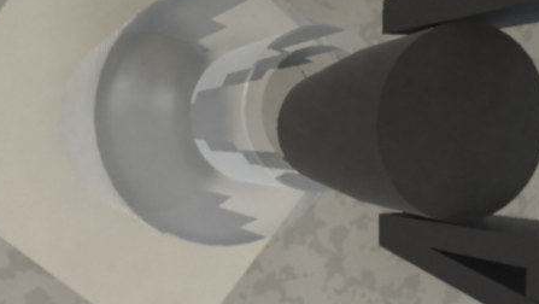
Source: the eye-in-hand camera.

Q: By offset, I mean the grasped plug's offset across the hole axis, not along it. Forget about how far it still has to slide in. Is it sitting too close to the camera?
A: Yes
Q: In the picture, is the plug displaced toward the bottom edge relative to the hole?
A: Yes
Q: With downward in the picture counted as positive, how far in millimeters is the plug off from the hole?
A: +2.5 mm
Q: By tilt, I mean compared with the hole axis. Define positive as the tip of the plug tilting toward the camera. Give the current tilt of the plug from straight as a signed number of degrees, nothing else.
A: 2.4
